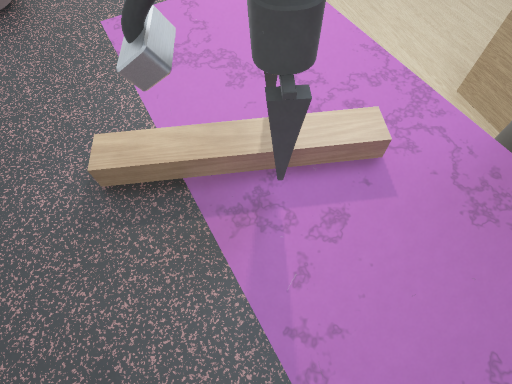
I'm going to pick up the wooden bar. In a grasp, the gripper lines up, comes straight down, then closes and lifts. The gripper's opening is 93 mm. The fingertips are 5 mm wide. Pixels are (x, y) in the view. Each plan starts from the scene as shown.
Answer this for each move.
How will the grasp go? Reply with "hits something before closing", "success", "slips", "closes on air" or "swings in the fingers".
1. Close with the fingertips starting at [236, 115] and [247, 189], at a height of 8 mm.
success
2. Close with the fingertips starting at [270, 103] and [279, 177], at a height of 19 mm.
success
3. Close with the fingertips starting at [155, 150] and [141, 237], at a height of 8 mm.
hits something before closing
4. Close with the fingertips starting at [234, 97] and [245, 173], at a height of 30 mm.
closes on air
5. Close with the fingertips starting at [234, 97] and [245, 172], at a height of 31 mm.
closes on air
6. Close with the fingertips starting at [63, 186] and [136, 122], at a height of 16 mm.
slips
